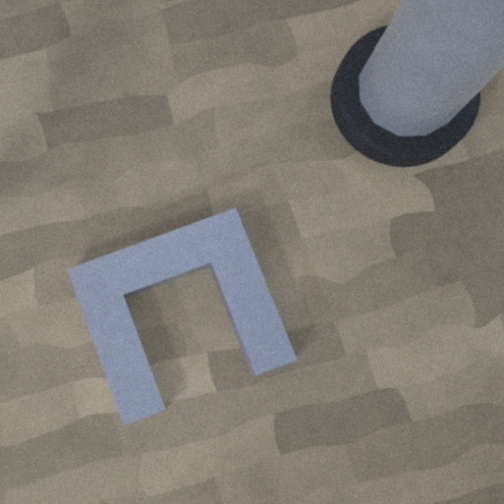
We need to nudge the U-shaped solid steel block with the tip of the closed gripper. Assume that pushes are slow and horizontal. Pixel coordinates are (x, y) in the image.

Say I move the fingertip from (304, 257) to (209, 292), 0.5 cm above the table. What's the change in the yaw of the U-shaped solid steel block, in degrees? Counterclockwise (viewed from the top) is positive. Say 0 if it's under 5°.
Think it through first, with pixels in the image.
In the image, it goes mostly left.
The center of mass is at (175, 303).
The push's line passes through the center of mass.
Pushing left, through the center of mass, slides it with almost no turn.
Answer: 0
